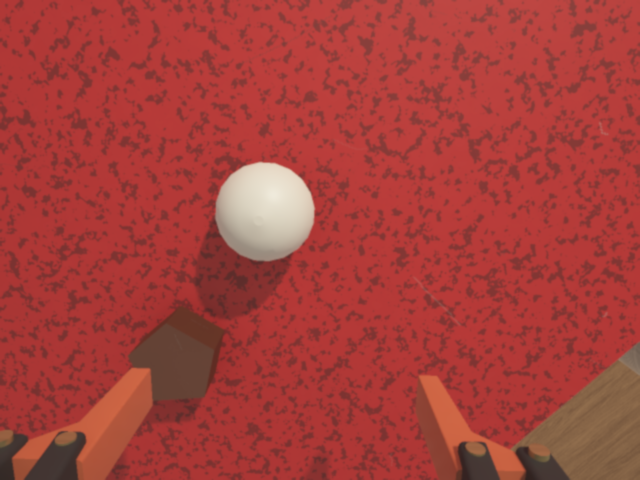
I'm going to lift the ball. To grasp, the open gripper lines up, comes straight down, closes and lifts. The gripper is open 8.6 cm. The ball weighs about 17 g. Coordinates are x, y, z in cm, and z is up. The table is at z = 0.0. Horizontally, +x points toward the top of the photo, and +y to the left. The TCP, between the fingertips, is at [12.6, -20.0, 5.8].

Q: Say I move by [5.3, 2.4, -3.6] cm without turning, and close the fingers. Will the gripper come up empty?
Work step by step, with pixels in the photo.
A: Open fingertips: [110, 209] and [339, 215]
Their height above the table: 2.3 cm
Way in: clear.
The fingers overlap it by 1.5 cm from their tips.
Width at the pads: 3.5 cm
Once gripped, the pads press on it about 10° from head-on.
Weight: about 17 g
Center of mass: [265, 212], 0.0 cm horizontally from the middle of where it's gripped
The pads can hold that.
Answer: No.
